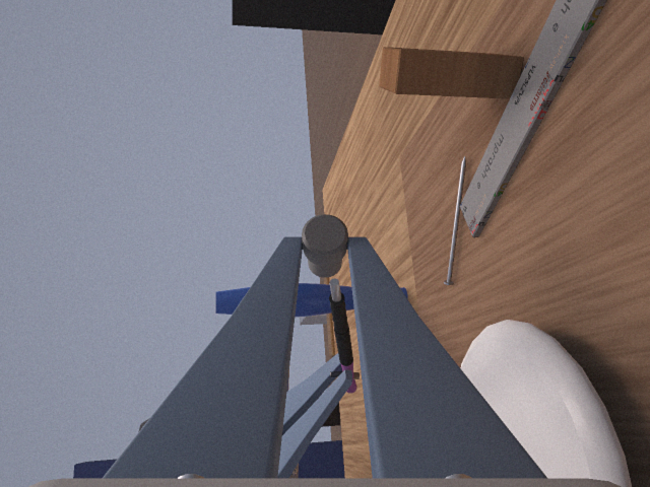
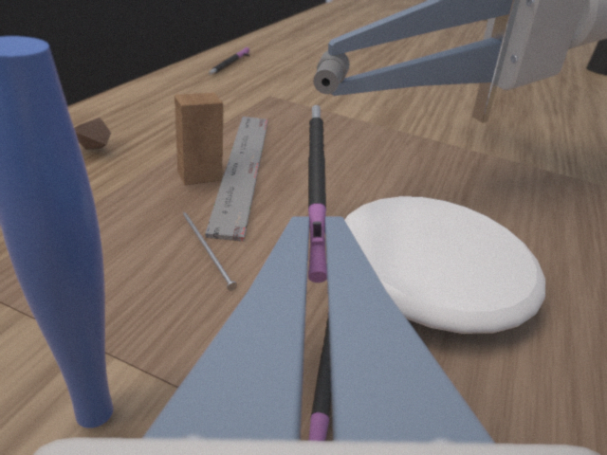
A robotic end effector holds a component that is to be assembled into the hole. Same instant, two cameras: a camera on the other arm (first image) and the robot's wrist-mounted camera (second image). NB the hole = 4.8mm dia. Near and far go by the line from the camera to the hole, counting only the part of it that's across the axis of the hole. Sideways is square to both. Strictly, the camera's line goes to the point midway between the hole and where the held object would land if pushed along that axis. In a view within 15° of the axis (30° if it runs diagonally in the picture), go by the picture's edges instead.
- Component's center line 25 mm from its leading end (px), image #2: (316, 140)
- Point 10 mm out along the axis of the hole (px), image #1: (325, 272)
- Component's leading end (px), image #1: (334, 282)
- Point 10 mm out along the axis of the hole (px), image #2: (321, 91)
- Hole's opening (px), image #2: (325, 82)

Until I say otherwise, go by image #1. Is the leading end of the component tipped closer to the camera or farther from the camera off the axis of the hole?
Farther

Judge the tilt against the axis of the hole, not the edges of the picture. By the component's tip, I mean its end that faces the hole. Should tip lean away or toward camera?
toward
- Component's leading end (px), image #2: (316, 108)
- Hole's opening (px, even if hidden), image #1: (325, 261)
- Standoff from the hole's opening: 0.0205 m
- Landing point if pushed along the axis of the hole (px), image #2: (325, 89)
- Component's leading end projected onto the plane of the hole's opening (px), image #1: (335, 261)
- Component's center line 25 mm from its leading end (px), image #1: (339, 314)

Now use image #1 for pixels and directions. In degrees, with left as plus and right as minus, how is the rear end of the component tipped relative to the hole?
-6°

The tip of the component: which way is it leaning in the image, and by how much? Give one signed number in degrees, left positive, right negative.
6°
